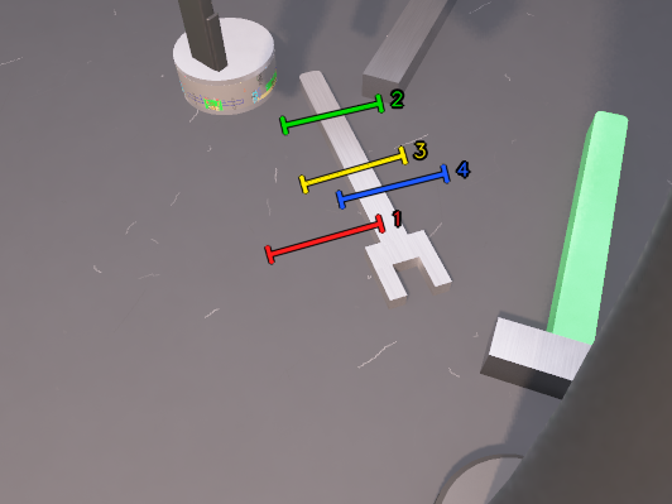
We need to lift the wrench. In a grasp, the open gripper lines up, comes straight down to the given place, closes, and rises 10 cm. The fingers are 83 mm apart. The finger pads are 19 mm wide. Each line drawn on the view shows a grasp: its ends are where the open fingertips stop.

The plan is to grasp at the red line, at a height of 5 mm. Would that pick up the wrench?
No.
